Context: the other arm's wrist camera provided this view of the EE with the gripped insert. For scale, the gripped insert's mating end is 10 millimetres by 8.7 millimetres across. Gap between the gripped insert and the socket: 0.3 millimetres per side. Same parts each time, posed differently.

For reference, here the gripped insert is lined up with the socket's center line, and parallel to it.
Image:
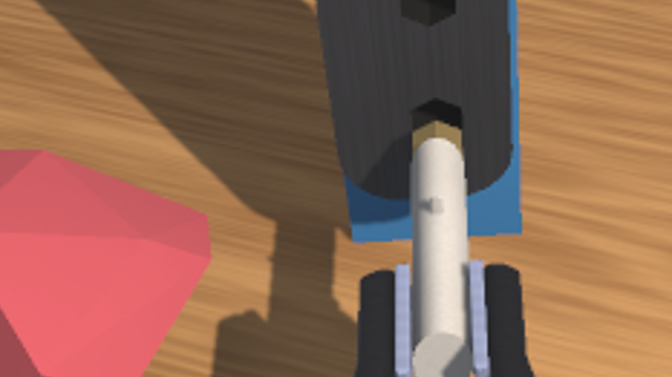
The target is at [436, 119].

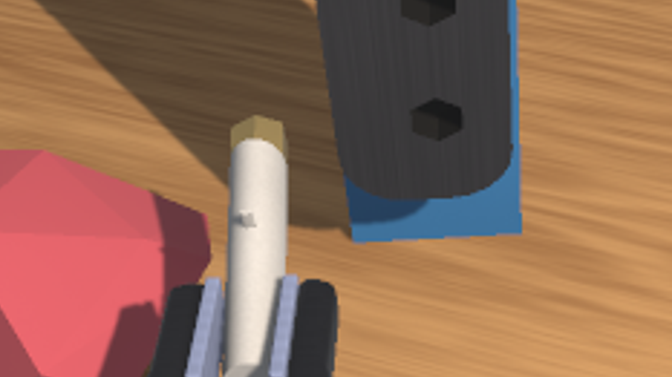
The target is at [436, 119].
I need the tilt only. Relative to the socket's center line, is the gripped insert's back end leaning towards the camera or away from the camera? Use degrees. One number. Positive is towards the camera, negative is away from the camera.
-7.9
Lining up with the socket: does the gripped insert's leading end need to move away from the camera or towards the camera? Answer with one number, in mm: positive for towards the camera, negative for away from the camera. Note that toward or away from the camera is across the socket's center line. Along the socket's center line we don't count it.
-3.4
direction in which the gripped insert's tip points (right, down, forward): [-0.09, -0.78, 0.62]

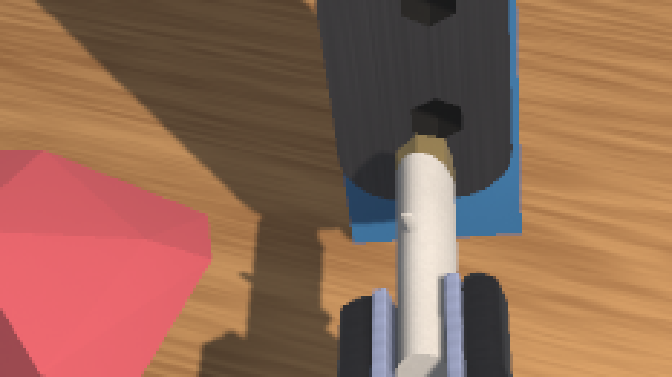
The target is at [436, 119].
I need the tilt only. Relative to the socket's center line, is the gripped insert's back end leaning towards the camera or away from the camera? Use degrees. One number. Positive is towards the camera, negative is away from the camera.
0.0
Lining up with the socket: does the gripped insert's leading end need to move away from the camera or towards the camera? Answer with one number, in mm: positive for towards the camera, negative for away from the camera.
-1.6
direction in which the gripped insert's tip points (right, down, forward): [-0.05, -0.68, 0.73]

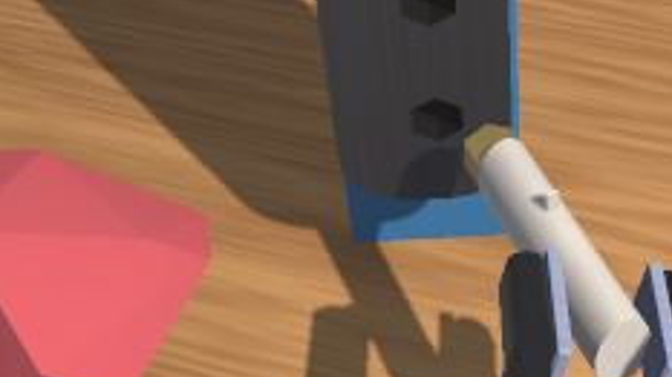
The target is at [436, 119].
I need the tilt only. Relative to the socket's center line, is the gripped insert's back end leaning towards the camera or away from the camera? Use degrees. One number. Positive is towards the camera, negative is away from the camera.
0.1
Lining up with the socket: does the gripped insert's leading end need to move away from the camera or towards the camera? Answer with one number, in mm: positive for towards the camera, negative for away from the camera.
-6.2
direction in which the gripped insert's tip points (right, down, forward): [-0.42, -0.62, 0.67]

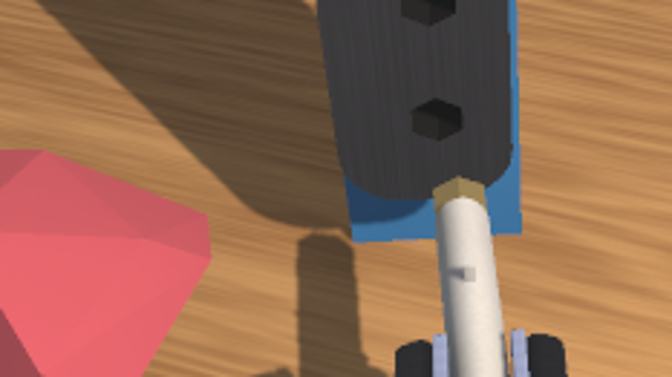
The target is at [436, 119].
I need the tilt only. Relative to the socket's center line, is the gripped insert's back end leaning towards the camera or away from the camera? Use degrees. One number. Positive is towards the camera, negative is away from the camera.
-1.8
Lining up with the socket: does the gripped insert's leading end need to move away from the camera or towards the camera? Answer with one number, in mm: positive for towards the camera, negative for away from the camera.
1.3
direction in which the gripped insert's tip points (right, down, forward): [-0.11, -0.70, 0.70]

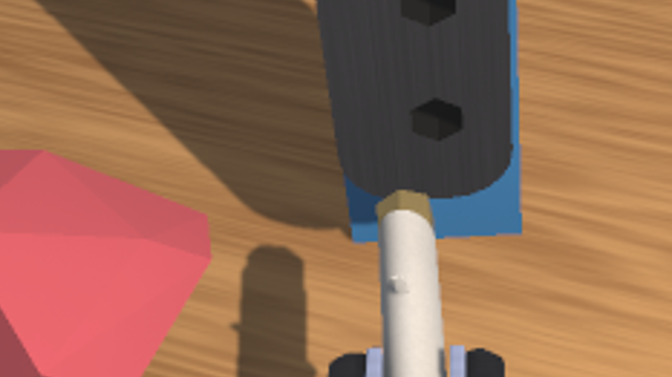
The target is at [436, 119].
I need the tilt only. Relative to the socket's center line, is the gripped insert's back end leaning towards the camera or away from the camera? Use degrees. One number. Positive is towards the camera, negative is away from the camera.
0.0
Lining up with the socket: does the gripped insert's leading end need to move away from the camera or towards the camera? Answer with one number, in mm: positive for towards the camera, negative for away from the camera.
0.4
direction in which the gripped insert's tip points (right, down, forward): [-0.10, -0.68, 0.72]
